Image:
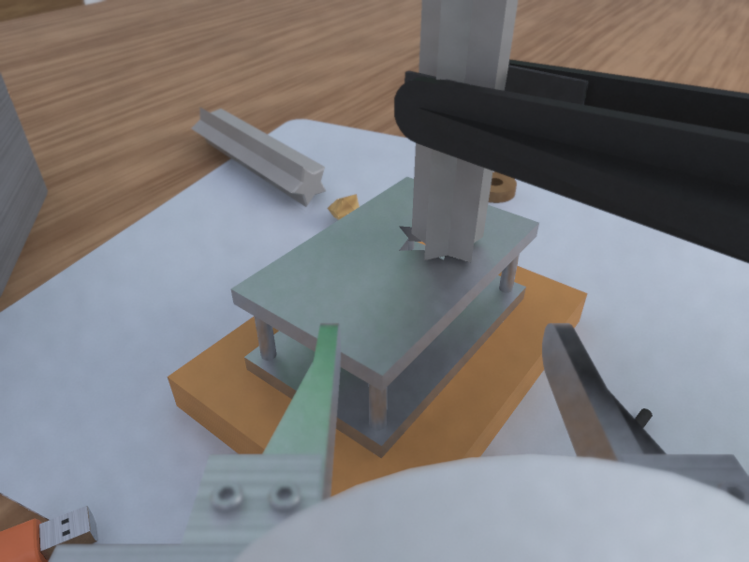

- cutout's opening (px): (429, 238)
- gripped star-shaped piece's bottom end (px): (447, 244)
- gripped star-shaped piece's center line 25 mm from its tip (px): (453, 175)
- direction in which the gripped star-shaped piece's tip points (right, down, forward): [0.01, 0.76, 0.65]

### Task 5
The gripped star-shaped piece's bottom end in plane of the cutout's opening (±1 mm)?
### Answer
yes
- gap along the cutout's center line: 0.6 mm
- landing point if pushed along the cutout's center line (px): (446, 245)
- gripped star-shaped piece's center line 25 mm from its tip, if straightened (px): (453, 173)
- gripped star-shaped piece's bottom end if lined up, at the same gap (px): (429, 237)

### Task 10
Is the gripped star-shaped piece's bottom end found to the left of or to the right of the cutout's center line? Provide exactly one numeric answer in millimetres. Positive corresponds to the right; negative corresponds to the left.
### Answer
5.8

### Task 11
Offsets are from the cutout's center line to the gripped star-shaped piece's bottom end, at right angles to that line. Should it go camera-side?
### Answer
No.

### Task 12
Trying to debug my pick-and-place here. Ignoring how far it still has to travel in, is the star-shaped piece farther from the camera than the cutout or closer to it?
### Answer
Closer

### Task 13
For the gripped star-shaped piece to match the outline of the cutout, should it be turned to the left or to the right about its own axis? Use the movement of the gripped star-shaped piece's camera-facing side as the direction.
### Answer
left

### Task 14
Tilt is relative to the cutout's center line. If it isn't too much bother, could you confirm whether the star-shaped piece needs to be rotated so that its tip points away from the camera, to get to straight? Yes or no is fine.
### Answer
No

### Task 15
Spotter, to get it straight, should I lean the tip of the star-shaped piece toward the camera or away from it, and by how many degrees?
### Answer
Toward the camera, 3°
